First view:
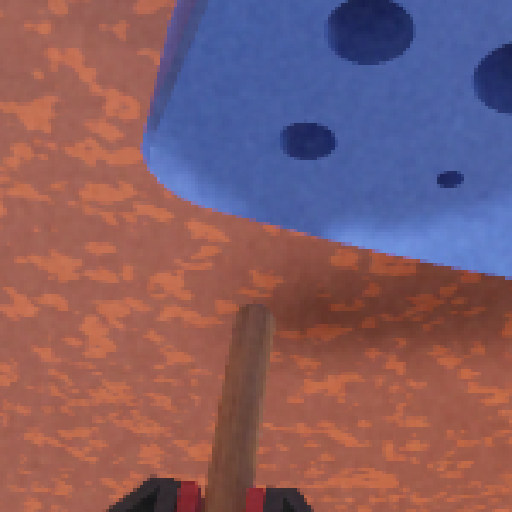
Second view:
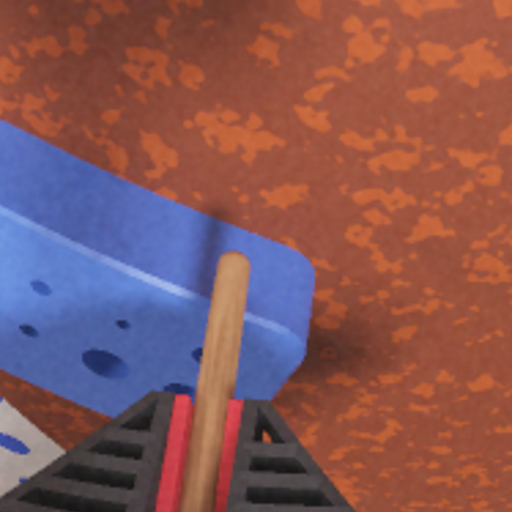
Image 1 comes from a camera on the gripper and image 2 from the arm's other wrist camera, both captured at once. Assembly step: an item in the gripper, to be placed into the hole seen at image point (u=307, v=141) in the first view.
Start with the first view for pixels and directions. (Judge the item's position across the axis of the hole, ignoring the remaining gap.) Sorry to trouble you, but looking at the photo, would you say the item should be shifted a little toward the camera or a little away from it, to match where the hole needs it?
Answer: toward
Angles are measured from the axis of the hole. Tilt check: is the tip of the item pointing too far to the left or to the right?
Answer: right
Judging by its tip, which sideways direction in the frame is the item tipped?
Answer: Right
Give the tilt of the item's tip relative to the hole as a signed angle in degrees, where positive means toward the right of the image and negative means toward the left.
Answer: +4°
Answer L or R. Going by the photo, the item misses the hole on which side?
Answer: L
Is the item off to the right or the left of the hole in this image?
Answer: The left
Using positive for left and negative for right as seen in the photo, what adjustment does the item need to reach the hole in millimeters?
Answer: -5.5 mm
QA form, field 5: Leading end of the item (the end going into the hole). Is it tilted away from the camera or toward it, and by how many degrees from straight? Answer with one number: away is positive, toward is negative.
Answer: 6°
